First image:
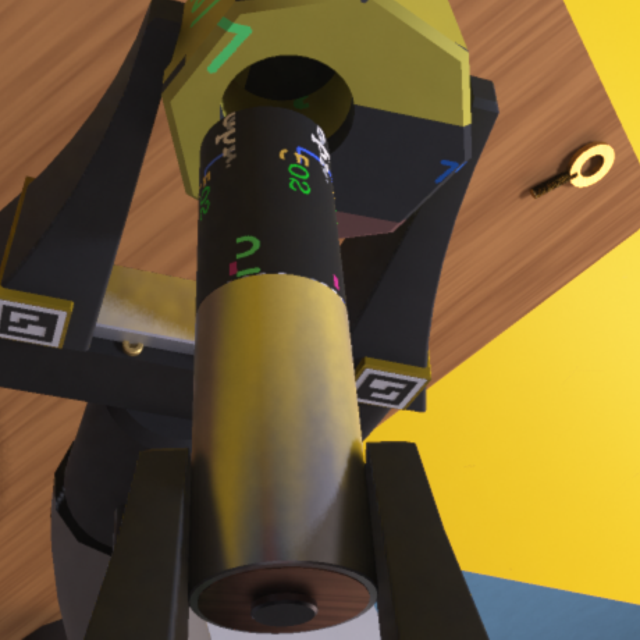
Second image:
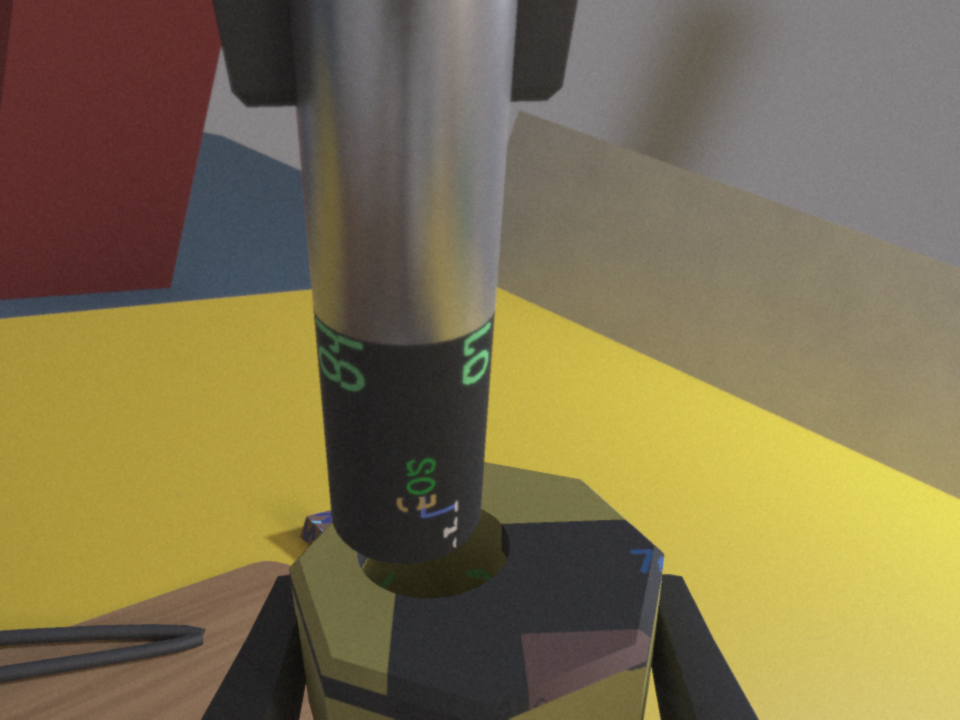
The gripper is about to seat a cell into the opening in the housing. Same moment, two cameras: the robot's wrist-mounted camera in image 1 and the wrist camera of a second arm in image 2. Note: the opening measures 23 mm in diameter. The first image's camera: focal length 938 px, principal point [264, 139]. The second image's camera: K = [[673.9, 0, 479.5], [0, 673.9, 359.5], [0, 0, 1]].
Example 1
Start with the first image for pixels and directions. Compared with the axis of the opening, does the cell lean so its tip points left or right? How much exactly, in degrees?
0 degrees
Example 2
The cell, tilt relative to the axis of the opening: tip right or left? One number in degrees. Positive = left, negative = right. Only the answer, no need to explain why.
0
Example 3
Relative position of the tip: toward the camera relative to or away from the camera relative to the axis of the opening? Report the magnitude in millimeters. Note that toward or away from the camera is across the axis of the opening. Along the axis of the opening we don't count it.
Away, 2 mm
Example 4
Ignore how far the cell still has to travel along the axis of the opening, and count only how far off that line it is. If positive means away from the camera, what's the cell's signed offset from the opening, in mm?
+2 mm
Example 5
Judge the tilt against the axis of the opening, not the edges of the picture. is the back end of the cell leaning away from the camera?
yes
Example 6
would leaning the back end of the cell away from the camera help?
no
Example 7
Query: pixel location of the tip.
[264, 152]
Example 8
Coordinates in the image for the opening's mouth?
[287, 113]
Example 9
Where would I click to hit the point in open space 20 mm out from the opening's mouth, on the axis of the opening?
[291, 185]
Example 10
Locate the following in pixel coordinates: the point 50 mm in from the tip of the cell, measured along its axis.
[276, 434]
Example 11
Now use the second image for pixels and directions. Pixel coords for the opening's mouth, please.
[434, 544]
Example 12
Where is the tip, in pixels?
[407, 508]
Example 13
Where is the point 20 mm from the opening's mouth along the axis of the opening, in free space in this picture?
[428, 426]
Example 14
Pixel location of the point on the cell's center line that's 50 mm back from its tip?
[404, 150]
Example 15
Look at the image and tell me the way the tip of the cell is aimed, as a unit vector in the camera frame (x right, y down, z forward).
[-0.05, 0.85, 0.52]
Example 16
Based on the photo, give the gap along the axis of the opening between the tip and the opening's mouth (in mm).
9 mm
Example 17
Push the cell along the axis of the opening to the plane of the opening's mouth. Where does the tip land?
[410, 557]
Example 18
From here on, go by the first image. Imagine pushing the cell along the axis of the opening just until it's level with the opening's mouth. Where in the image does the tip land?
[263, 123]
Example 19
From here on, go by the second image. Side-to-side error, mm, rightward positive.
-4 mm
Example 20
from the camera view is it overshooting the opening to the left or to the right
to the left
